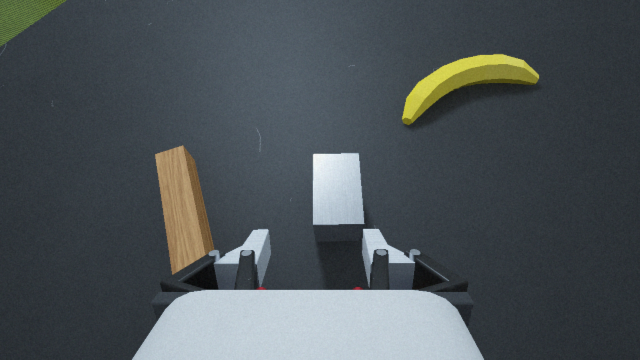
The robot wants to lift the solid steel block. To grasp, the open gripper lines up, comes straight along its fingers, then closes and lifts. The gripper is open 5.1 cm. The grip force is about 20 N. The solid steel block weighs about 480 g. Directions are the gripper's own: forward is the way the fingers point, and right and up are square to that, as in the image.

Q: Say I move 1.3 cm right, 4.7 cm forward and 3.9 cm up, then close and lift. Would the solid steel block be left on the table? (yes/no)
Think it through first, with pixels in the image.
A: Open fingertips: (298, 149) and (376, 148)
Their height above the table: 5.2 cm
Way in: clear.
Between the pads: nothing. They close 1.1 cm to the side of it.
Answer: yes

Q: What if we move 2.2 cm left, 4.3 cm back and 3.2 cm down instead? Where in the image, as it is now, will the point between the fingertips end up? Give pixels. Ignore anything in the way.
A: (265, 356)

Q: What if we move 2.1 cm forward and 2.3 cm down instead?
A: (318, 254)

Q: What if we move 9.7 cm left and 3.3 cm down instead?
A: (157, 289)

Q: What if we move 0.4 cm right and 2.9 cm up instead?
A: (321, 193)

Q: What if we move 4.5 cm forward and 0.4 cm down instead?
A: (318, 209)

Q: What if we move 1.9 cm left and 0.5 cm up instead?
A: (281, 234)

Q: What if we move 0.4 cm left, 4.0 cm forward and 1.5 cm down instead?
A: (312, 227)
